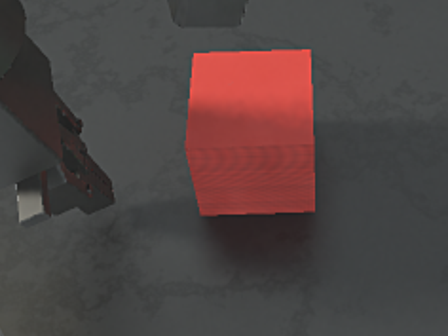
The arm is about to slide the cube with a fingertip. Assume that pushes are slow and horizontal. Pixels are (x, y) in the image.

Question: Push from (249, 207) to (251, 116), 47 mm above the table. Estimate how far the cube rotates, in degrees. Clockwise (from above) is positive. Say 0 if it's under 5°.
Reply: 0
